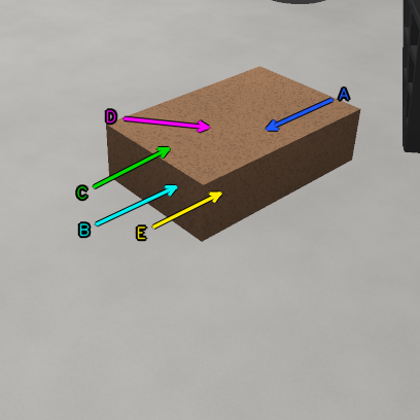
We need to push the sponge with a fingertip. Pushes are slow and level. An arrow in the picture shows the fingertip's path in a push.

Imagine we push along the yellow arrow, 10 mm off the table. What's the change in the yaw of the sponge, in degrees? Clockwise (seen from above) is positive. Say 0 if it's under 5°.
-14
